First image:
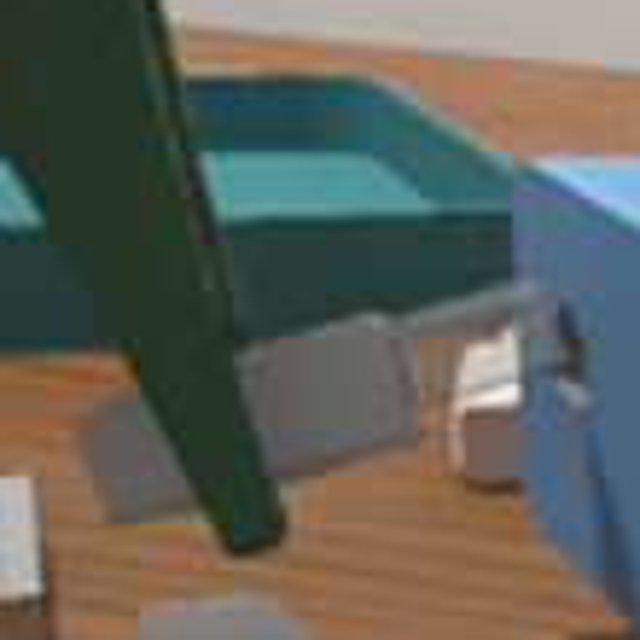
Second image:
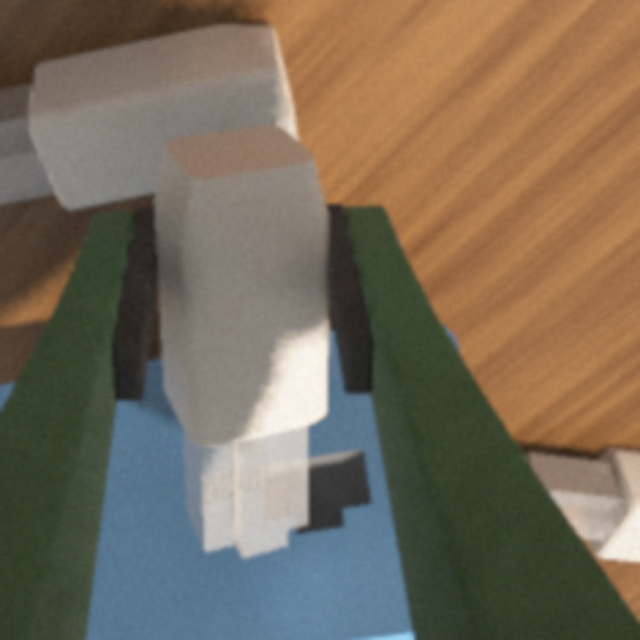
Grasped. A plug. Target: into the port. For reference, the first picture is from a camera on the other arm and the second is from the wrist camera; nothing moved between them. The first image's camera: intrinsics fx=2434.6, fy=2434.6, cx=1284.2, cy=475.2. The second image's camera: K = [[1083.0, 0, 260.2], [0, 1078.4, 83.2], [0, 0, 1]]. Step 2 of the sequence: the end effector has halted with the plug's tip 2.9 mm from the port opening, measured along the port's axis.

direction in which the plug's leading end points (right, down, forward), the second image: [0.01, 0.95, 0.32]
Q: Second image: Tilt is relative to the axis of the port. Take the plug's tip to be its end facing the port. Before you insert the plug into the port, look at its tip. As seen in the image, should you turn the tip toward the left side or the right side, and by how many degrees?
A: The right side, 12.8 degrees
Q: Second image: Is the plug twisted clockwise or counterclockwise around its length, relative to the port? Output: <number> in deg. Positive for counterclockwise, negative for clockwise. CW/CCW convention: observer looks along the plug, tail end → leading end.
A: 18.8
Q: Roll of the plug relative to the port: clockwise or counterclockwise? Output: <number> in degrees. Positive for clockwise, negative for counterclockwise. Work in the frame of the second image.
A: -18.8
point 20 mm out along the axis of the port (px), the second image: [286, 372]
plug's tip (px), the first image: [558, 330]
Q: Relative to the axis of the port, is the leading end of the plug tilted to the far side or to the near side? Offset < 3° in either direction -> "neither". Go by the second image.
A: near side
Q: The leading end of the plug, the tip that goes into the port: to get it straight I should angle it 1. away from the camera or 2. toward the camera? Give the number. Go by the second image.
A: 1
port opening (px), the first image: [567, 359]
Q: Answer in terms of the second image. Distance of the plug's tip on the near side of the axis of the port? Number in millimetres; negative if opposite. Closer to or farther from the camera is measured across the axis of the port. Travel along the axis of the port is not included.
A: 3.5
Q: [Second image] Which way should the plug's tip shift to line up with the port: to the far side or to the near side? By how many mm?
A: 3.5 mm to the far side
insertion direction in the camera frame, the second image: [0.18, 0.79, 0.58]
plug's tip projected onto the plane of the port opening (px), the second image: [251, 534]
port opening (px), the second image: [315, 484]
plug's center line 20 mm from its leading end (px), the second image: [243, 360]
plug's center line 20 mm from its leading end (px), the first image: [352, 394]
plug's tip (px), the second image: [246, 519]
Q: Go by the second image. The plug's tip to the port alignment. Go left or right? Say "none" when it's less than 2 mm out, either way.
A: right
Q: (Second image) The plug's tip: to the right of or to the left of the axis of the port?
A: left
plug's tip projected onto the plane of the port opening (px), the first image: [588, 328]
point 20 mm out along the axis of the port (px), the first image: [361, 373]
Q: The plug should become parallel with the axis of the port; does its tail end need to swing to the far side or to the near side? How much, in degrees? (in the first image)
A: 14.1° to the near side
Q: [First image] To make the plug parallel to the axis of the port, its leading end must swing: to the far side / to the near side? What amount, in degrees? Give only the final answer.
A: 14.1° to the far side
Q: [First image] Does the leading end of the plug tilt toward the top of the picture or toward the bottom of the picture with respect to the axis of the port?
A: up
